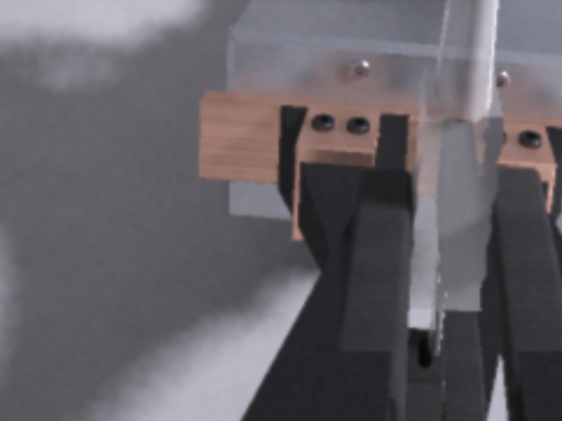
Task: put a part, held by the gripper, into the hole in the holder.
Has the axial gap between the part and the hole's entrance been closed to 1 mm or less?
yes
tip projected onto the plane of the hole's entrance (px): [433, 344]
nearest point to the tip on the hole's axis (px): [424, 351]
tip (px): [434, 343]

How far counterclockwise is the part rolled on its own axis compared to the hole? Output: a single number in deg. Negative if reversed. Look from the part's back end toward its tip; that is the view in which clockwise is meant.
2

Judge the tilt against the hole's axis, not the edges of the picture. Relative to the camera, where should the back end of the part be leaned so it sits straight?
Away from the camera

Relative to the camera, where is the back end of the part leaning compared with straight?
Toward the camera

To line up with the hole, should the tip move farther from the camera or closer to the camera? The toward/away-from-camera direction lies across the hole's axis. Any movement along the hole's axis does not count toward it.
closer
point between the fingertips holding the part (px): [449, 189]

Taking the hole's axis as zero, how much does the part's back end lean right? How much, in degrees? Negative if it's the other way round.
0

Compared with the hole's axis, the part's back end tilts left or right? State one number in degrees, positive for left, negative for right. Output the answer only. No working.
0
